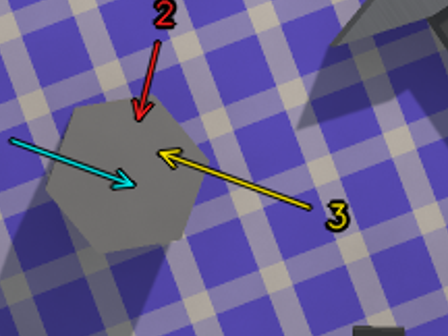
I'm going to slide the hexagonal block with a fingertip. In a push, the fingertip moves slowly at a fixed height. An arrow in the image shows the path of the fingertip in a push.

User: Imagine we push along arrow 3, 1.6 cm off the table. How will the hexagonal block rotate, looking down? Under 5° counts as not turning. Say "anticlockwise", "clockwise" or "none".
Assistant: anticlockwise
